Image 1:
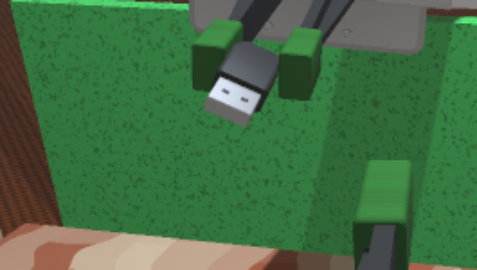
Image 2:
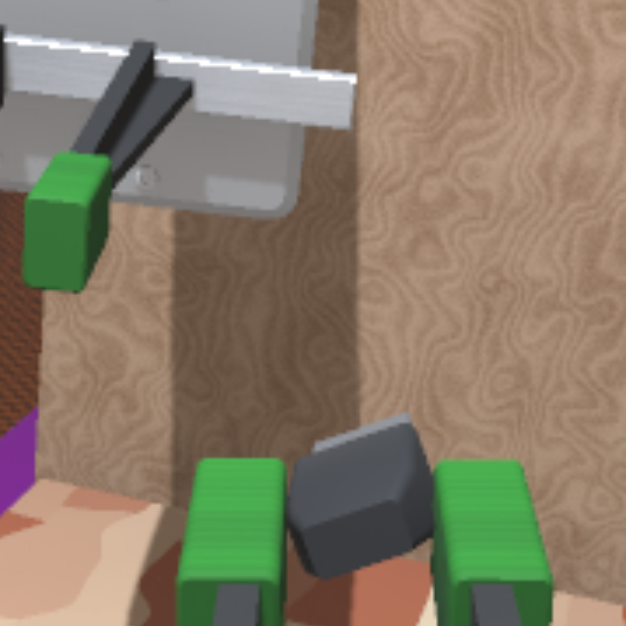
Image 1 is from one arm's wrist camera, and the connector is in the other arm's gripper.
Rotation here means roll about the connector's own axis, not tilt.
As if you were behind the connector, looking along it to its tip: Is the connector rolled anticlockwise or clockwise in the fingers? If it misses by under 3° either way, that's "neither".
anticlockwise
